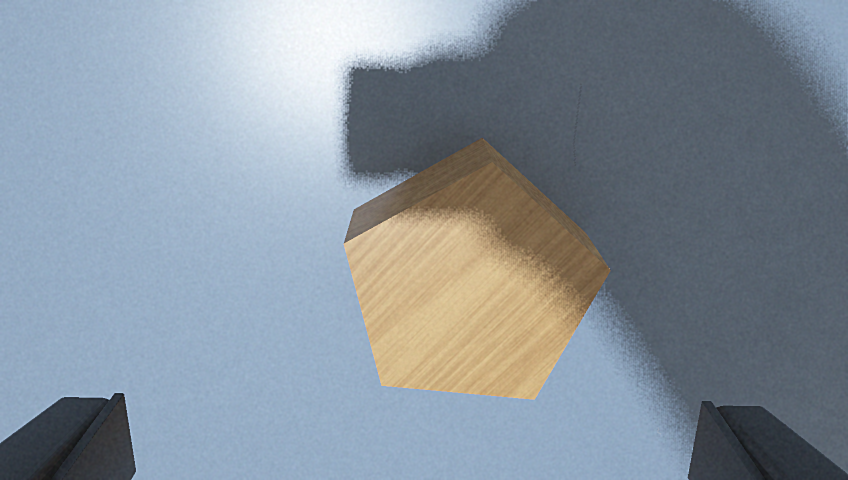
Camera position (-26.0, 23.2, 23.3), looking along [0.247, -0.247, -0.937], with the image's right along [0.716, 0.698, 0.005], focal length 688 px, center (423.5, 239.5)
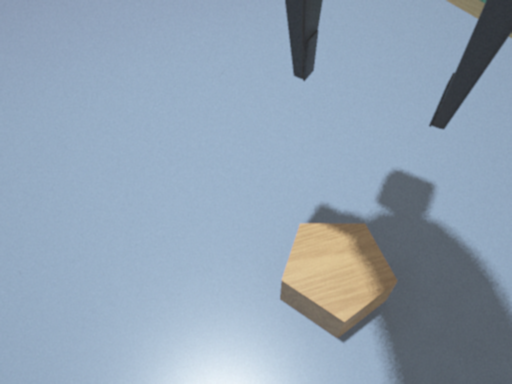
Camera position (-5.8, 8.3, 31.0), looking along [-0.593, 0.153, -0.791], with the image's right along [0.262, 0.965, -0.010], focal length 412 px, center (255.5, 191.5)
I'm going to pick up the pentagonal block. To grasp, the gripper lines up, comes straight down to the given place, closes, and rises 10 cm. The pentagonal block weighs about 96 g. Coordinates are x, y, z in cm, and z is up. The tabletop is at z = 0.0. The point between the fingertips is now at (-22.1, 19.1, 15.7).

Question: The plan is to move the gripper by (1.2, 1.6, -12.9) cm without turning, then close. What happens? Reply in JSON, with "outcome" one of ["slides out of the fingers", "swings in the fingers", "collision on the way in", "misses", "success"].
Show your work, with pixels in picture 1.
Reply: Open fingertips: (361, 164) and (603, 168)
Their height above the table: 2.8 cm
Way in: clear.
The fingers overlap it by 0.6 cm from their tips.
They meet a corner or a slope.
That's too steep for friction to hold.
Answer: {"outcome": "slides out of the fingers"}

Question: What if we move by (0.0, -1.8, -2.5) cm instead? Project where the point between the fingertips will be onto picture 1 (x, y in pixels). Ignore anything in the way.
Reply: (342, 408)

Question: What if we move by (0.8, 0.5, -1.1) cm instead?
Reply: (473, 402)

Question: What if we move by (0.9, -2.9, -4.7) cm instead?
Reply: (350, 404)

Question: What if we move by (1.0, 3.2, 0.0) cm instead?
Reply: (647, 327)

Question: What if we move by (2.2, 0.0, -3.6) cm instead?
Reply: (501, 388)

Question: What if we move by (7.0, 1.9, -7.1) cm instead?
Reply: (675, 375)

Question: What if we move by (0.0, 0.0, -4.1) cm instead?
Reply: (415, 301)

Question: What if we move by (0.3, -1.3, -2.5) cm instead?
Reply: (375, 397)
